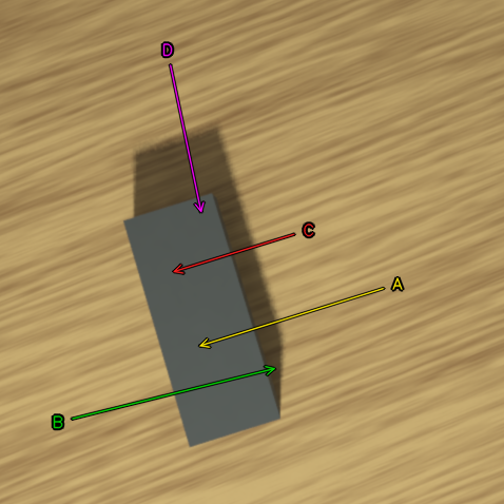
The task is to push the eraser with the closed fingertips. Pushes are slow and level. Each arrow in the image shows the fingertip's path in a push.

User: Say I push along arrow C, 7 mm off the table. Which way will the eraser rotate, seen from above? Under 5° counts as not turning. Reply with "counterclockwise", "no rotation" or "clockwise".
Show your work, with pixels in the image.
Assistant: The push goes from (294, 234) to (174, 271).
In the image, it goes mostly left.
The center of mass is at (203, 316).
The push's line passes above the center of mass.
Pushing left, above the center of mass, turns it counterclockwise.
Answer: counterclockwise
